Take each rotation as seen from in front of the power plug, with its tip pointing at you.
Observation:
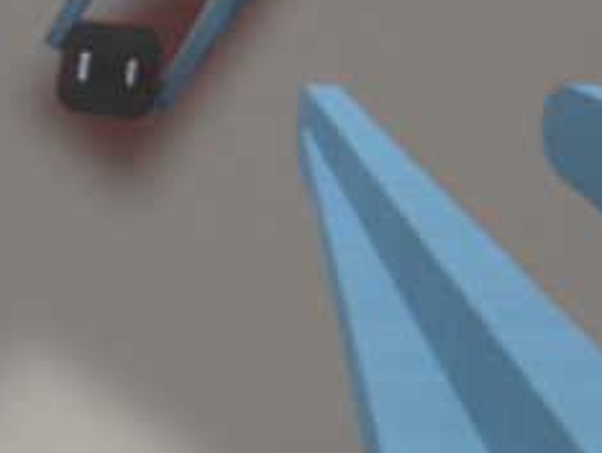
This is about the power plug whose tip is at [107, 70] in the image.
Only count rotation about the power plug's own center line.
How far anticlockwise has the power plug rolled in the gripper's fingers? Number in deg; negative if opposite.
24

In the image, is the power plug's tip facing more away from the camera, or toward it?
toward
